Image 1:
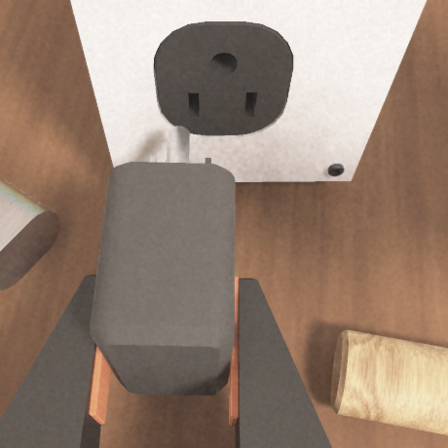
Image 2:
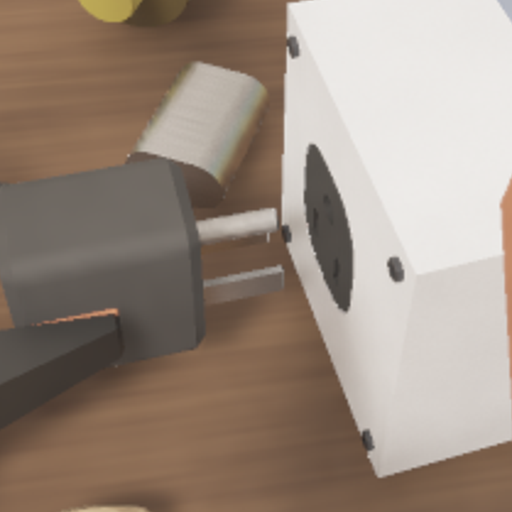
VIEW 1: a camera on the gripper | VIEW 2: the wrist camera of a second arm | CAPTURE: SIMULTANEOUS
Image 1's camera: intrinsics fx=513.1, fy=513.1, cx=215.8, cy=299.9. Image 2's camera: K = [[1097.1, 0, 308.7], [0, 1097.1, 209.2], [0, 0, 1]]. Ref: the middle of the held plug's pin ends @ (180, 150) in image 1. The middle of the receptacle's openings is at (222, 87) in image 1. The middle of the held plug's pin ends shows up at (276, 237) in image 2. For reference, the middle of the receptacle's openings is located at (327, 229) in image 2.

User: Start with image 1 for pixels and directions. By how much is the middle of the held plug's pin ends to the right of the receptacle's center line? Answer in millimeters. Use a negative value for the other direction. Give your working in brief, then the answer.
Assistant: Tip at (180, 150), receptacle at (222, 87)
Gap along the axis ≈ 7.0 mm
Pushed straight in, it lands at (180, 126)
Its miss has a component of 42.8 px left
Scale that way ≈ 4.47 px/mm
Offset = 42.8 / 4.47 = 9.6 mm
Answer: -9.6
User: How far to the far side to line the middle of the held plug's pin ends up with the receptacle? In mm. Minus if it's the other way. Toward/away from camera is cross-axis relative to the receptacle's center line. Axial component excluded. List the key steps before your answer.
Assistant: Image 1: tip at (180, 150), receptacle at (222, 87)
Image 2: tip at (276, 237), receptacle at (327, 229)
Let g be the gap along the axis, d the offset away from image 1's camera, and s the offset to the right in image 1
s ≈ -9.6 mm
In image 1 it looks 12.8 mm out along the axis: 0.69 g + 0.72 d + 0.04 s = 12.8
In image 2 it looks 10.3 mm out along the axis: 0.97 g + 0.19 d - 0.14 s = 10.3
Solving: g = 7.0 mm, d = 11.6 mm
Answer: -11.6
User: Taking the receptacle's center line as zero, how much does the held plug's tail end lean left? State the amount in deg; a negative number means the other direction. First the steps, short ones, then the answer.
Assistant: Tip at (180, 150)
50 mm back along its center line: (168, 360)
If it were straight, that would be at (179, 360)
The difference has a component of 10.9 px left
At about 5.3 px/mm, that's 10.9 / 5.3 = 2.1 mm
Its tail end leans asin(2.1 / 50) = 2° that way, so its tip points right
Answer: 2
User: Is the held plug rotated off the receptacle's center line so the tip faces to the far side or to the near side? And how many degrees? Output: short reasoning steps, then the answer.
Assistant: Tip at (180, 150)
50 mm back along its center line: (168, 360)
If it were straight, that would be at (179, 360)
The difference has a component of 0.0 px to the far side
At about 1.59 px/mm, that's 0.0 / 1.59 = 0.0 mm
Its tail end leans asin(0.0 / 50) = 0° that way
Answer: 0°
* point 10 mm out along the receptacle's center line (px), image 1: (224, 123)
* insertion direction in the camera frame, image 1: [-0.02, -0.92, 0.40]
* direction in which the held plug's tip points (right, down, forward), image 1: [0.02, -0.92, 0.40]
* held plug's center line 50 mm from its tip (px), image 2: (23, 286)
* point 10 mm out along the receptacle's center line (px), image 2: (276, 240)
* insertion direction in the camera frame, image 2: [0.95, -0.21, 0.23]
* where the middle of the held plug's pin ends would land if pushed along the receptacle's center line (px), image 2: (309, 230)
